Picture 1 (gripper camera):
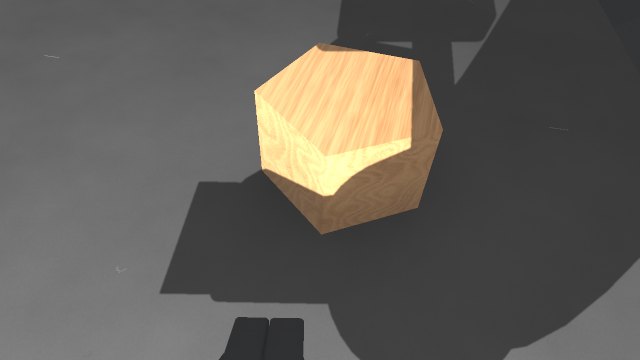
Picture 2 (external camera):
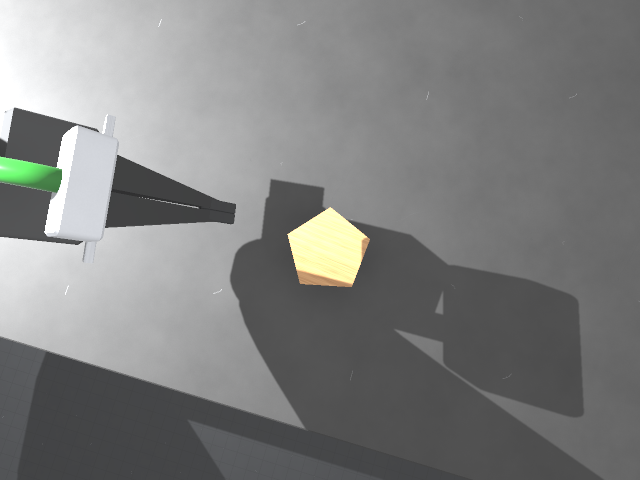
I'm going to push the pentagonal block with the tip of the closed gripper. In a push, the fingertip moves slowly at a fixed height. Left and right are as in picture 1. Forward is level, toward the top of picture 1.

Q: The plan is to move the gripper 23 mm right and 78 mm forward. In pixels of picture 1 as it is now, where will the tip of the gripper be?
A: (343, 138)

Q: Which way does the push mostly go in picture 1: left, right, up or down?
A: up

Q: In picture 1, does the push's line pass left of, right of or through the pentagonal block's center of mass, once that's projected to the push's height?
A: Through it

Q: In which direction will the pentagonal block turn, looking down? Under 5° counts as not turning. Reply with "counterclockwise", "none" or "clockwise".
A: none
